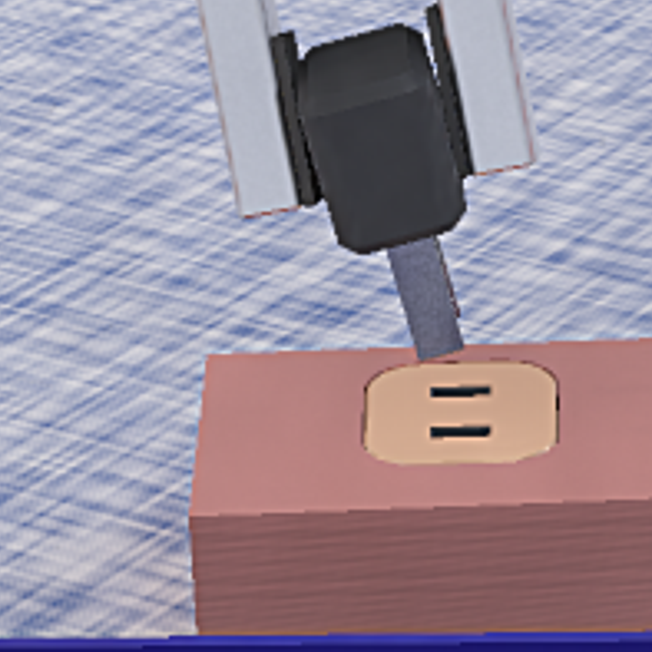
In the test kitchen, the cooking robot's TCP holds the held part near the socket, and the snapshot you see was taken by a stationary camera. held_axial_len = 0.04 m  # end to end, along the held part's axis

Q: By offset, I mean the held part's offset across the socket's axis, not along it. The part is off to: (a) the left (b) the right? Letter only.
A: a
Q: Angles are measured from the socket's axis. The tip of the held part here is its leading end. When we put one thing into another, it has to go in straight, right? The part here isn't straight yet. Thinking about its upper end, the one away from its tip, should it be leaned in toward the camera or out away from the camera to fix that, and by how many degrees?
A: In toward the camera, 3.4 degrees.
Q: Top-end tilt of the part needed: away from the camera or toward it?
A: The top end needs tilting 3.4° toward the camera.
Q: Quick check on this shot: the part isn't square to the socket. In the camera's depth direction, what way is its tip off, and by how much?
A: Toward the camera, 3.4°
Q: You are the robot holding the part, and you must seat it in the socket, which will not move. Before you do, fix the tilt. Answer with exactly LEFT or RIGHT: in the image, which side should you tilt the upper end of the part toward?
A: RIGHT
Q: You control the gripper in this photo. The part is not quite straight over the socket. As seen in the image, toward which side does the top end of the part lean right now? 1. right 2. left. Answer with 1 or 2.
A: 2
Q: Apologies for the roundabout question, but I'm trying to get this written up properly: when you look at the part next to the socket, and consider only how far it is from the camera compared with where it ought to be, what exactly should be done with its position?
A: Move it farther from the camera
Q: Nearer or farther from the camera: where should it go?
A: farther
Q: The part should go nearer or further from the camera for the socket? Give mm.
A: Further, 1.8 mm.
